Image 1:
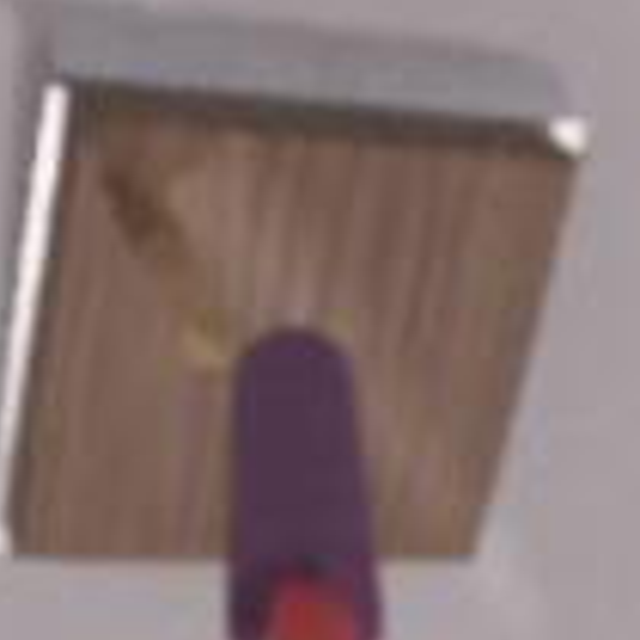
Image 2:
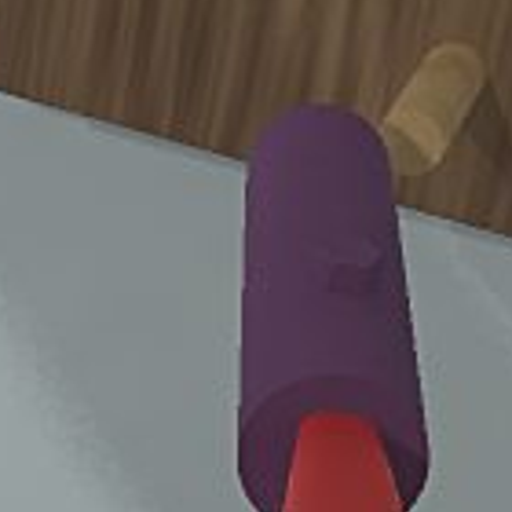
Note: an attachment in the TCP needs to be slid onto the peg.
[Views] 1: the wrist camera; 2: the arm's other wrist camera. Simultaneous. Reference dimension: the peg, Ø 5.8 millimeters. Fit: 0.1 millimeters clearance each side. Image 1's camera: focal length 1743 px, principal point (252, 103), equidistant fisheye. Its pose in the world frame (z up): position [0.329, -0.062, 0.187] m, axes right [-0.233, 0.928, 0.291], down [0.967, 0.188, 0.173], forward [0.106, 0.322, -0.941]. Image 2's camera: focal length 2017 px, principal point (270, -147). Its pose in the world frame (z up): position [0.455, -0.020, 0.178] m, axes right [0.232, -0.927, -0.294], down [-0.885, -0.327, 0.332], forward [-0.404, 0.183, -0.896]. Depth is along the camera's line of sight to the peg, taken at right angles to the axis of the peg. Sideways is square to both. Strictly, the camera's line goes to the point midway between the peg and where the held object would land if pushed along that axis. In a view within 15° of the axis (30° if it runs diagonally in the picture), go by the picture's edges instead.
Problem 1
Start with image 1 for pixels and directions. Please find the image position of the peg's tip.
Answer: (211, 340)
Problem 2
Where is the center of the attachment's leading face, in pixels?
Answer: (293, 381)
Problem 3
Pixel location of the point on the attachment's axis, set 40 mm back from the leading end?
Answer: (304, 612)
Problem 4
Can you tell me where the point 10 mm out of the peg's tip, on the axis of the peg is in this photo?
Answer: (238, 390)
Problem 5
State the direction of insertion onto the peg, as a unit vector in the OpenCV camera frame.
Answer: [-0.27, -0.33, 0.91]
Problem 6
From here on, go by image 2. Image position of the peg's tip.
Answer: (409, 142)
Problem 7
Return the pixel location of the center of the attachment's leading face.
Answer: (318, 169)
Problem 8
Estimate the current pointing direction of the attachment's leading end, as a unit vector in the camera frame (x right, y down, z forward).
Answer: [0.00, -0.27, 0.96]
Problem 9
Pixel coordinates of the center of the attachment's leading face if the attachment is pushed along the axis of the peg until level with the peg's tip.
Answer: (345, 133)
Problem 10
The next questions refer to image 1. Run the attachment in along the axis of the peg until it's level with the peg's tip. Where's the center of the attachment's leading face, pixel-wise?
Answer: (265, 336)
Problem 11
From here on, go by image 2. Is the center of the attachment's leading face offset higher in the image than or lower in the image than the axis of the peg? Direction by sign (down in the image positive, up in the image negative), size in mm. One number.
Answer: -0.3
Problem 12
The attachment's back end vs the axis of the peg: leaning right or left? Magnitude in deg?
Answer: Right, 15°
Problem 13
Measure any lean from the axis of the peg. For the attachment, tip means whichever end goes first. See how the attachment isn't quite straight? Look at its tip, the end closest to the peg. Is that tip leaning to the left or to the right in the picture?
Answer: Left
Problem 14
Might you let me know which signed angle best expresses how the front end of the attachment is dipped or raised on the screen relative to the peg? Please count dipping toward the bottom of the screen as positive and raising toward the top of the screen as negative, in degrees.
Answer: -5°
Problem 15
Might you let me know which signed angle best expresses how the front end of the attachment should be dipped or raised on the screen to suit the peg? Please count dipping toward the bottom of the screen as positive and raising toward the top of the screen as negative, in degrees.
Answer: +5°
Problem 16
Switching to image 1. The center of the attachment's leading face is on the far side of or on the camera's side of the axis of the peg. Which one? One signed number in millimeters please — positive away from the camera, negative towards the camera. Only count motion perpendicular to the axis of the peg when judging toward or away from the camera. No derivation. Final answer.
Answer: 2.6
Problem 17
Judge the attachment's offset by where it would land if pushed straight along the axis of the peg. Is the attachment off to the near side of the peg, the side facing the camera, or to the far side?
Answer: far
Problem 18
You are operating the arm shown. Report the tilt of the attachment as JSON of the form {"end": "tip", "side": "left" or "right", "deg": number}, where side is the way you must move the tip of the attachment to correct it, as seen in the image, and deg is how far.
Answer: {"end": "tip", "side": "left", "deg": 12}
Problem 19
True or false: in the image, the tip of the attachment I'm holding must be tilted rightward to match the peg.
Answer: False
